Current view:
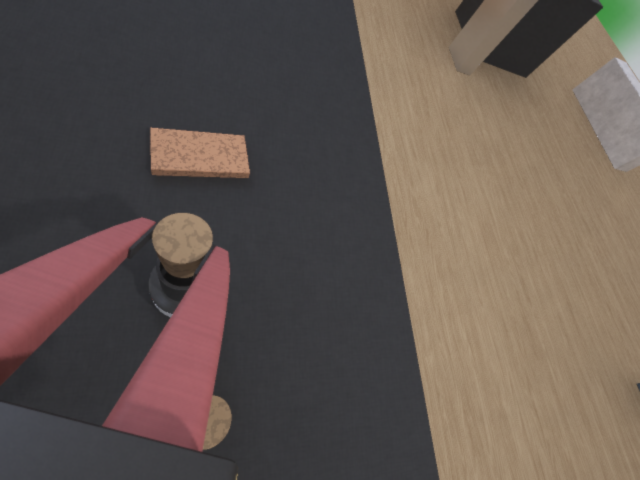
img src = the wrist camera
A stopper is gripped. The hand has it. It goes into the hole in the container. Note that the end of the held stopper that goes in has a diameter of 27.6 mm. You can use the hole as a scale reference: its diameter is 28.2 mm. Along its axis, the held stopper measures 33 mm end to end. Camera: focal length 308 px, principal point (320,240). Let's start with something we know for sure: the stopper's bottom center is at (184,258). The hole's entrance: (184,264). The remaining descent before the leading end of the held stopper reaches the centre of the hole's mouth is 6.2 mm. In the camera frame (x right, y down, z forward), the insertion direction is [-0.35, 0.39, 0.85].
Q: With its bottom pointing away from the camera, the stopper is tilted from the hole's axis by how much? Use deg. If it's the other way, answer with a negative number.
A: -1
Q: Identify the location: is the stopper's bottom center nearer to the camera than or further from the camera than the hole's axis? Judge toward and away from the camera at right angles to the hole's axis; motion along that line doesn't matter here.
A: further
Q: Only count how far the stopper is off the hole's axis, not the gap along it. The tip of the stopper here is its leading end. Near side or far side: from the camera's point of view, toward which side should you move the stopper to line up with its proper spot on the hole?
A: Near side
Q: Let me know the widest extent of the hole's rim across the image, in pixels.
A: 49 px
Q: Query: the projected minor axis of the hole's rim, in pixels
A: 42 px
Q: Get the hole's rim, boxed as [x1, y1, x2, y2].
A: [159, 244, 208, 286]
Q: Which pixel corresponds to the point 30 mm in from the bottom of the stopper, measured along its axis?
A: (183,239)
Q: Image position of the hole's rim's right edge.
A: (208,262)
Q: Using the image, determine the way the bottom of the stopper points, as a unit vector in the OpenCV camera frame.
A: [-0.36, 0.40, 0.84]
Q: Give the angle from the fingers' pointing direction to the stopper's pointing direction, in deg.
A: 58 degrees
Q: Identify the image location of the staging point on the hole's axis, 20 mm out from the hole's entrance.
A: (183,253)
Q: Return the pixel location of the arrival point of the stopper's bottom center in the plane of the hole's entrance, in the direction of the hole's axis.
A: (184,262)
